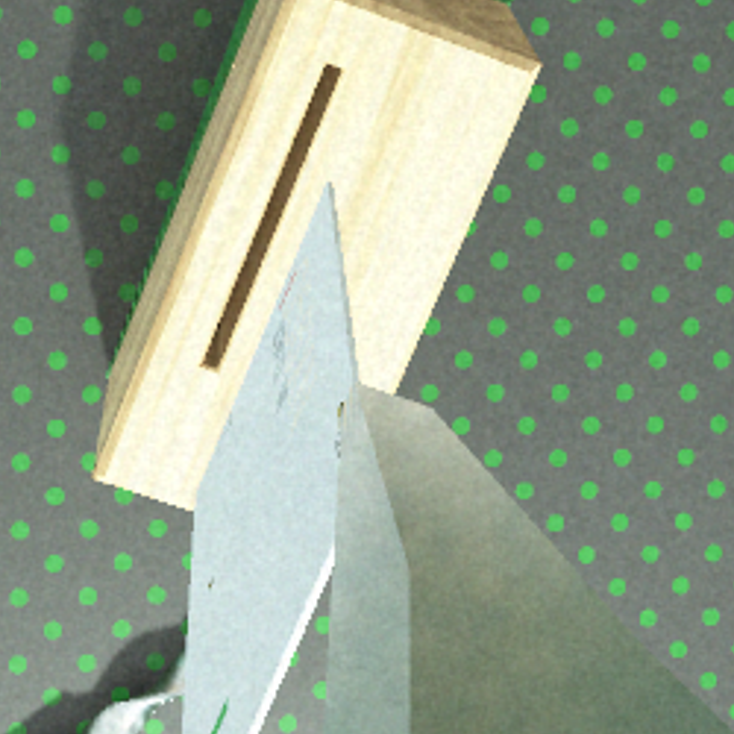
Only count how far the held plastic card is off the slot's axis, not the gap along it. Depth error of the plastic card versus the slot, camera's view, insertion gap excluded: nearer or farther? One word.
farther
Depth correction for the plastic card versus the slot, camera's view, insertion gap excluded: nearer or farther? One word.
nearer
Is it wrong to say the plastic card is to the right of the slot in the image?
Yes
